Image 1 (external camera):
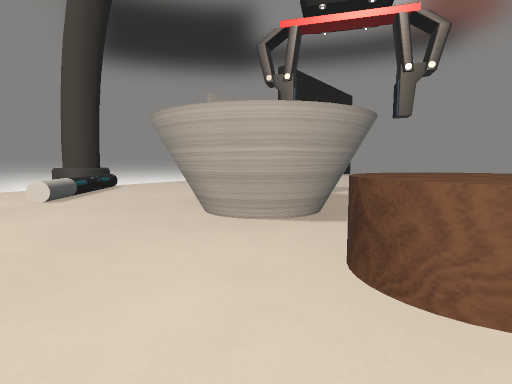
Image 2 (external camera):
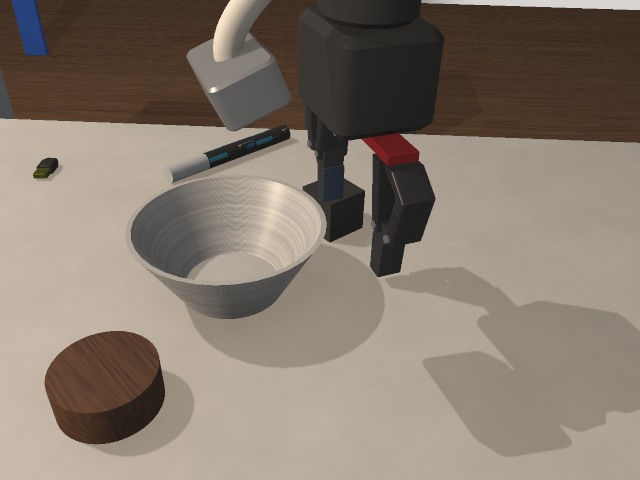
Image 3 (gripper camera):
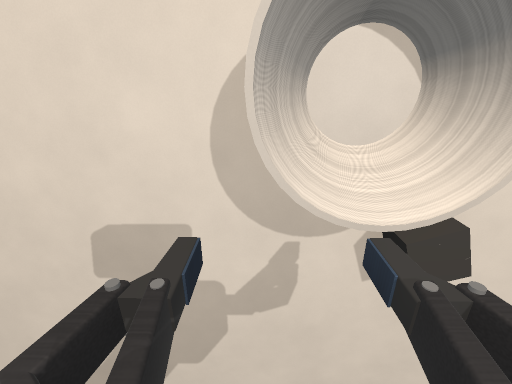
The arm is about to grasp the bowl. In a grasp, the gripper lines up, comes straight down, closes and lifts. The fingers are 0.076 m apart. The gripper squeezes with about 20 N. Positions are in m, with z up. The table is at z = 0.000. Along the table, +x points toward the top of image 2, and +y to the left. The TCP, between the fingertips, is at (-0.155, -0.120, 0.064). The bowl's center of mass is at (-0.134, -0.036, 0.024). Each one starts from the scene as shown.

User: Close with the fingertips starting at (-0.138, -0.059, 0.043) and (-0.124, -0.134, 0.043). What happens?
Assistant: It swings in the fingers, since they grip too far from its center of mass.

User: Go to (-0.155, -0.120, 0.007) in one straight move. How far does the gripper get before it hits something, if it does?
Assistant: About 0.010 m

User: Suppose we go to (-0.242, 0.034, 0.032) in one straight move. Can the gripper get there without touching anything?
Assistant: No
